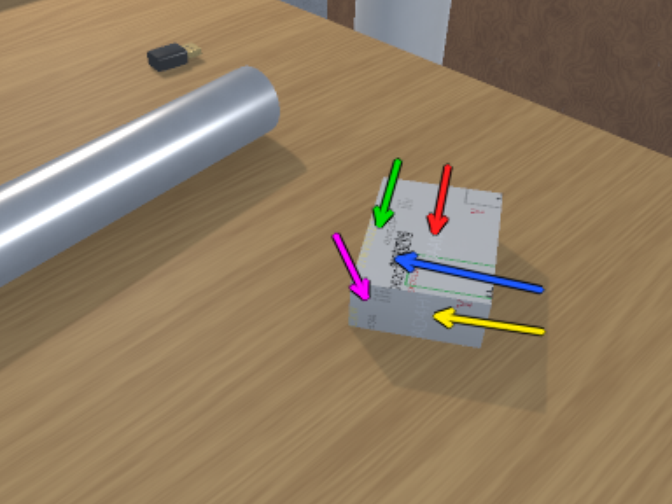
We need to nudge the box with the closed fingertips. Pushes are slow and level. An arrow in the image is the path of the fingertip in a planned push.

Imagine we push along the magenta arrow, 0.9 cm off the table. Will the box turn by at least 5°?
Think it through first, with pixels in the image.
The push goes from (336, 235) to (365, 296).
In the image, it goes mostly down.
The center of mass is at (428, 256). Projected to the push's height, it's at (427, 263).
The push's line passes left of the center of mass.
Pushing down, left of the center of mass, turns it counterclockwise.
Answer: Yes.
